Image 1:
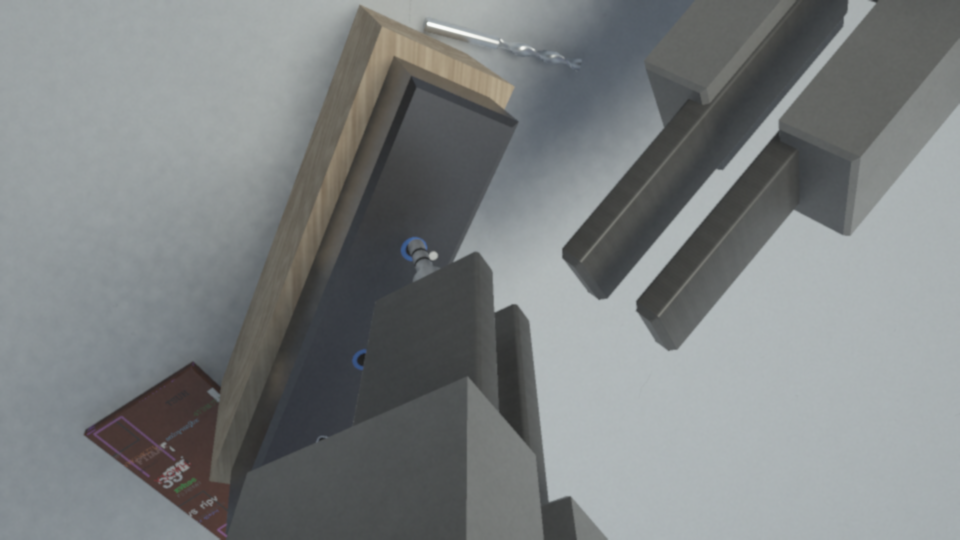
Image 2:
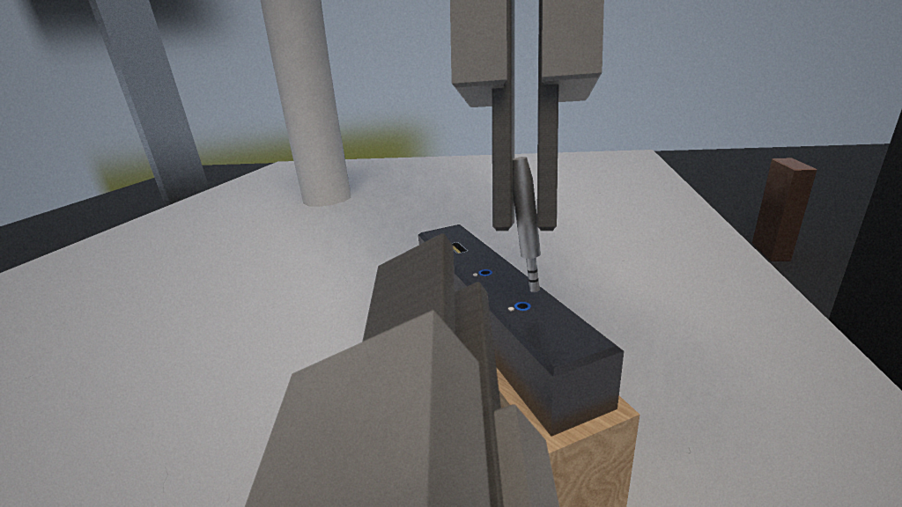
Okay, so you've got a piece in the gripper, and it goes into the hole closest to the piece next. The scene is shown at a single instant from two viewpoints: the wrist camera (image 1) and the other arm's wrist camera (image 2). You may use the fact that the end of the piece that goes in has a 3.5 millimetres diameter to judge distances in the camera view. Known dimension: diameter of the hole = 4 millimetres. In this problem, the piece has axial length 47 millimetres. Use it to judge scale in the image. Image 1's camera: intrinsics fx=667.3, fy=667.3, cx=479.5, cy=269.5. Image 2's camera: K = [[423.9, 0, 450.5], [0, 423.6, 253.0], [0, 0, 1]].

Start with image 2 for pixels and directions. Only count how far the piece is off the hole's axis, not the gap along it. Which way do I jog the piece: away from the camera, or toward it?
away
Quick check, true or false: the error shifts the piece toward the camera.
True
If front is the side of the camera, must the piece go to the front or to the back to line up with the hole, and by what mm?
To the back, 1.9 mm.
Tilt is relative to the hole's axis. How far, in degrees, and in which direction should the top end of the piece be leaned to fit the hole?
6° to the right
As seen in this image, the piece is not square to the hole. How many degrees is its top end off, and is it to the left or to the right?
6 degrees, to the left
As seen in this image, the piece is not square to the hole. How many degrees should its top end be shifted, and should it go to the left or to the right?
6 degrees, to the right
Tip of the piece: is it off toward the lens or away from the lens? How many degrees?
Toward the lens, 3°
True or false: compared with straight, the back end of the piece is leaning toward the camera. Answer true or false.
false
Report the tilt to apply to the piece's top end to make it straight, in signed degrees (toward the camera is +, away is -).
+3°
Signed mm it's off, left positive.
-4.4 mm
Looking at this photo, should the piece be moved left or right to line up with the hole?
It should be moved left.
